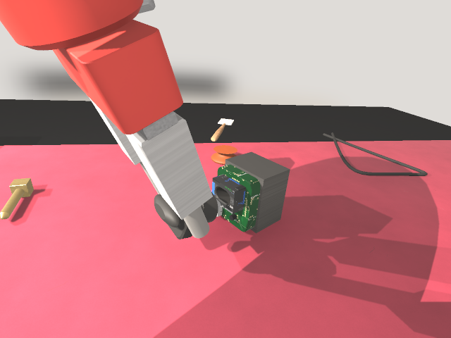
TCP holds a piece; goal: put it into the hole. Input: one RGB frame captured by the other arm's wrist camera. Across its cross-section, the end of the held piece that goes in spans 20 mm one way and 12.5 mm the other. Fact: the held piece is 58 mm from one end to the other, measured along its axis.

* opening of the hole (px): (222, 195)
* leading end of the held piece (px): (216, 203)
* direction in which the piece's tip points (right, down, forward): [0.70, 0.00, 0.71]
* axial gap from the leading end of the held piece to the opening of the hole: 10.4 mm
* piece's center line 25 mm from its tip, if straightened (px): (193, 213)
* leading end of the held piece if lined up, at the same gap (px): (213, 199)
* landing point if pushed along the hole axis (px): (225, 200)

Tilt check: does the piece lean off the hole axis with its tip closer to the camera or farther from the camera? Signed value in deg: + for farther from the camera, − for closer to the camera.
+11

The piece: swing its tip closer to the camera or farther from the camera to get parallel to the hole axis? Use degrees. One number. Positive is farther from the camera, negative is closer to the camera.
-11

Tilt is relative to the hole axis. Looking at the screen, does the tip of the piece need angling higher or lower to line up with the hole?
Higher

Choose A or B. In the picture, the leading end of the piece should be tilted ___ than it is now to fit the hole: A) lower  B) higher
B
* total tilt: 15°
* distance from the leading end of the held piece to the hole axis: 5.1 mm
